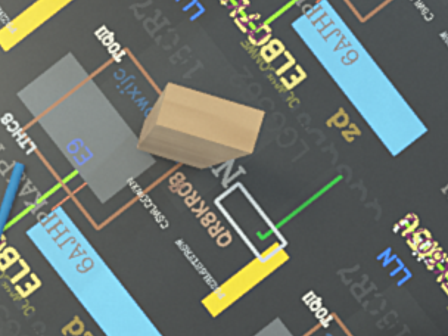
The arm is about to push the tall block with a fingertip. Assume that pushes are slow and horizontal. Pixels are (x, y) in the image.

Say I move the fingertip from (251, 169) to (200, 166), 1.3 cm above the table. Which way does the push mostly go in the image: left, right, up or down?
left

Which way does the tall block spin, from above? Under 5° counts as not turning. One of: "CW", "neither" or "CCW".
CW
